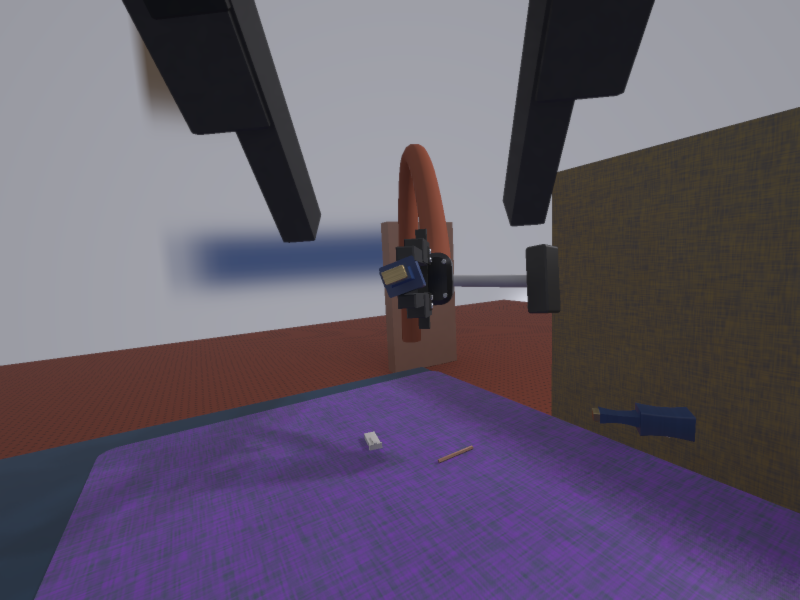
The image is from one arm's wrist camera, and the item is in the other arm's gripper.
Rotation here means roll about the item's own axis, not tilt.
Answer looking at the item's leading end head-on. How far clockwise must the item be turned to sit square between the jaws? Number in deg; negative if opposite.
19
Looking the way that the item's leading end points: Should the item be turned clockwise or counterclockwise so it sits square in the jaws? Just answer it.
Counterclockwise
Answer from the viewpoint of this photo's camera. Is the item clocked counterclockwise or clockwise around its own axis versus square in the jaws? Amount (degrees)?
Counterclockwise, 19 degrees
